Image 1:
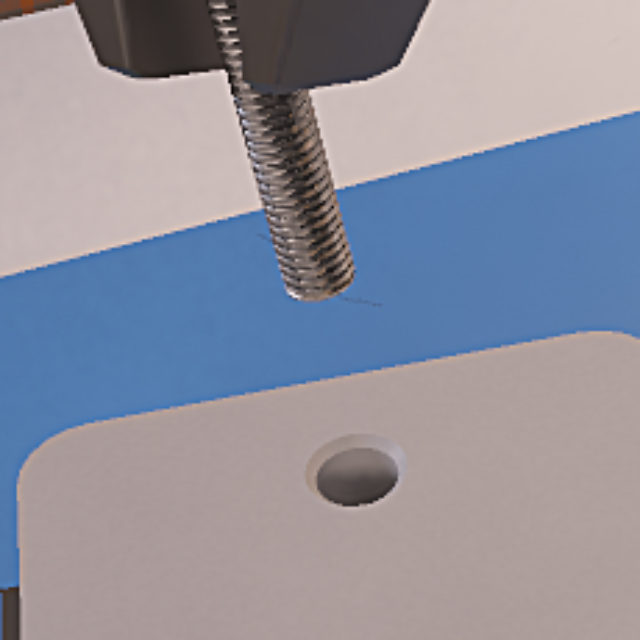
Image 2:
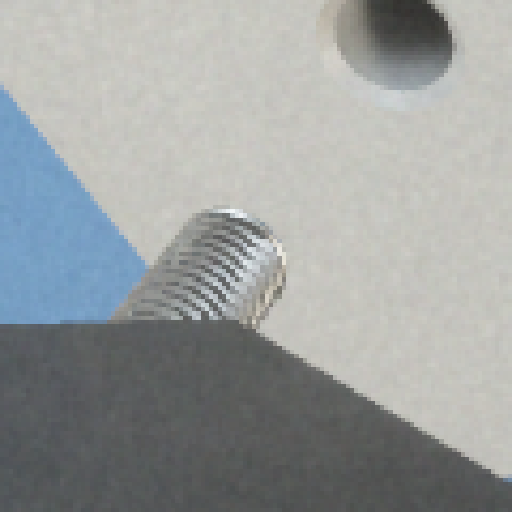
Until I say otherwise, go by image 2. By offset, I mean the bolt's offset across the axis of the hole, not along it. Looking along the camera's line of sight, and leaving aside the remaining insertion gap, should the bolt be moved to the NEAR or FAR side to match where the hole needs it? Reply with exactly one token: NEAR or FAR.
NEAR
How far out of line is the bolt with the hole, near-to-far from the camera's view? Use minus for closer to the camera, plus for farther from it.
+1 mm
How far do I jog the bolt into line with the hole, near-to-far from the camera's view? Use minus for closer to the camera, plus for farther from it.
-1 mm
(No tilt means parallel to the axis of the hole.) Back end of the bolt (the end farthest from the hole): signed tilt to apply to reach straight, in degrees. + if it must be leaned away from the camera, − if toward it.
6°
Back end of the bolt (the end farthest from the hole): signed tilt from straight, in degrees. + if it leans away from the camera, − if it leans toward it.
-6°
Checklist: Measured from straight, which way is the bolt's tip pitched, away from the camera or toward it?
The tip is pitched 6° away from the camera.
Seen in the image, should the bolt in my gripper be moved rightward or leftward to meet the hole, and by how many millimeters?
Rightward, 2 mm
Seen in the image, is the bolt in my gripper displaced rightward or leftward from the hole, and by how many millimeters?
Leftward, 2 mm
